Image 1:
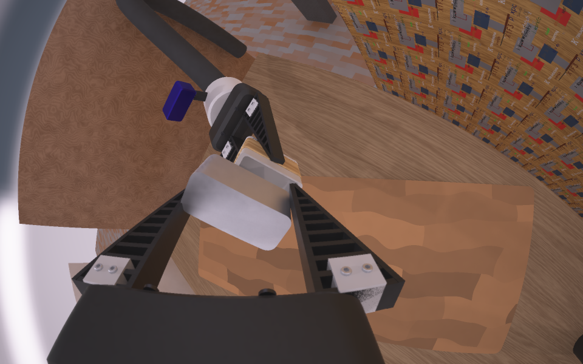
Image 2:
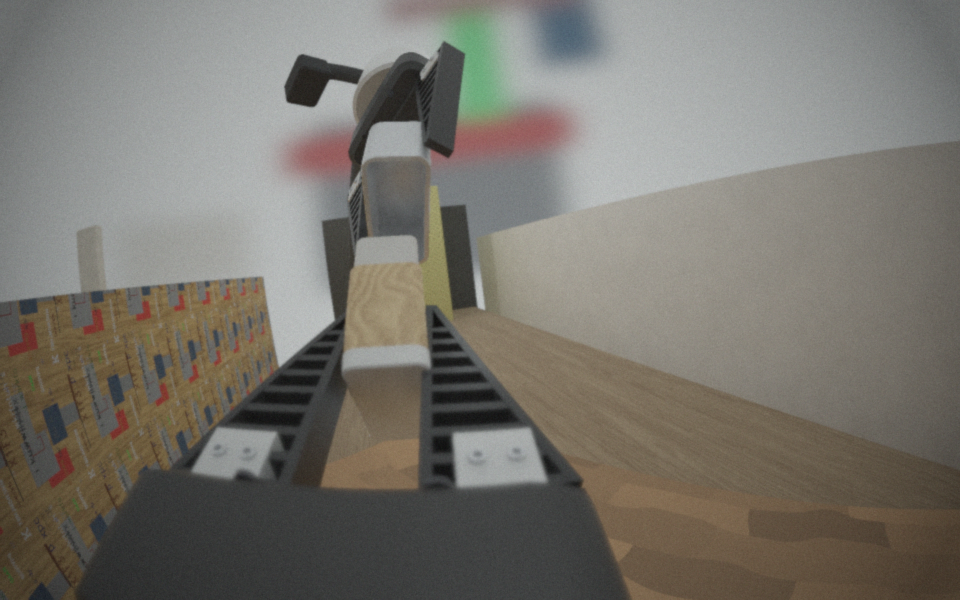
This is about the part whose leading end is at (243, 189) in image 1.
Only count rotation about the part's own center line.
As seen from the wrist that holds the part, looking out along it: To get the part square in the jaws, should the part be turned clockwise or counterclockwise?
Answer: counterclockwise
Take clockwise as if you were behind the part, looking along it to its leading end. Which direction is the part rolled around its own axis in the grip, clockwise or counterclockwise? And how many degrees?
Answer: clockwise, 30°
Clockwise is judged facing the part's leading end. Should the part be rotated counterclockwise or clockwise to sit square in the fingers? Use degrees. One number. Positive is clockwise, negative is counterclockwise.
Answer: 30
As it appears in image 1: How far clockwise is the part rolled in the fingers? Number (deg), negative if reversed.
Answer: 30
